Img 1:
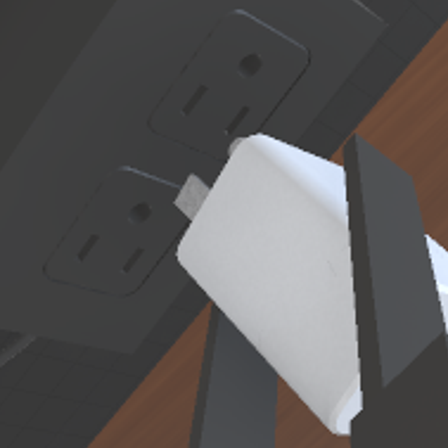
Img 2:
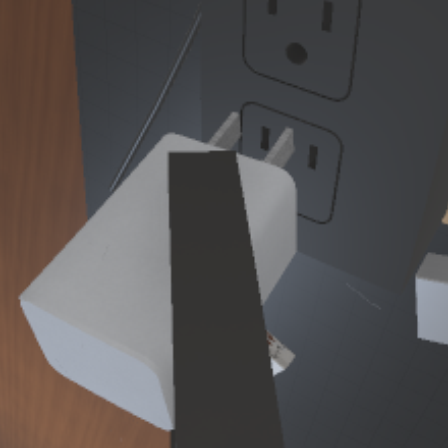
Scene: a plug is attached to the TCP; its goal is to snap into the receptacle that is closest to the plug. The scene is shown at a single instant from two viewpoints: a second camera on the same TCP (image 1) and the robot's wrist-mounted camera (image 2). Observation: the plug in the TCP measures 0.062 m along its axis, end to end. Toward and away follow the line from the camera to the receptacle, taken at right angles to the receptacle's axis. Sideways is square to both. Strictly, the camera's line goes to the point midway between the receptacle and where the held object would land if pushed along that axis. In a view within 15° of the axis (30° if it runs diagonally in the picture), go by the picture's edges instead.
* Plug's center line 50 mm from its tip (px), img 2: (134, 321)
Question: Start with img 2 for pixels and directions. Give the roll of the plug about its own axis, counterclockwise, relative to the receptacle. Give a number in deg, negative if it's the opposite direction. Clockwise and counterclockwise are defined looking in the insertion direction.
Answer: 3
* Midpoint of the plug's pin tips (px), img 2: (265, 147)
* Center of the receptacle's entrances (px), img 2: (287, 164)
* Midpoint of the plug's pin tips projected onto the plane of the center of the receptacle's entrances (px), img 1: (195, 141)
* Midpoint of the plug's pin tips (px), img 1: (222, 173)
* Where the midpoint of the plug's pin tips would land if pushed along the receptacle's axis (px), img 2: (289, 122)
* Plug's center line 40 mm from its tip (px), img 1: (347, 292)
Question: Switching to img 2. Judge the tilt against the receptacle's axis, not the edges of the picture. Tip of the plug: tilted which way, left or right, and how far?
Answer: 6° to the left
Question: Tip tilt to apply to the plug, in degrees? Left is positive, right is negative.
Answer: -6°
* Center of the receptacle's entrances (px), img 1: (231, 89)
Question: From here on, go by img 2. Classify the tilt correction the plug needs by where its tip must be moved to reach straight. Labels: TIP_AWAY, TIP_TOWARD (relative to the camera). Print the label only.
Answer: TIP_AWAY
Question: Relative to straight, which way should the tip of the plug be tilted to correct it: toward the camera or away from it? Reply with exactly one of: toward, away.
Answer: away
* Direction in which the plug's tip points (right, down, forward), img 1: [-0.54, -0.53, 0.66]
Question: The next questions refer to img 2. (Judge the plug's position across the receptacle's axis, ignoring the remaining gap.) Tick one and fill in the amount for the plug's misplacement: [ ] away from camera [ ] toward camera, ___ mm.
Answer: Toward camera, 11 mm
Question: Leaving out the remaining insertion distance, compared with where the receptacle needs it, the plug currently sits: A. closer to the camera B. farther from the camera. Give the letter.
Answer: A
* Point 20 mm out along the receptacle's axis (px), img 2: (242, 214)
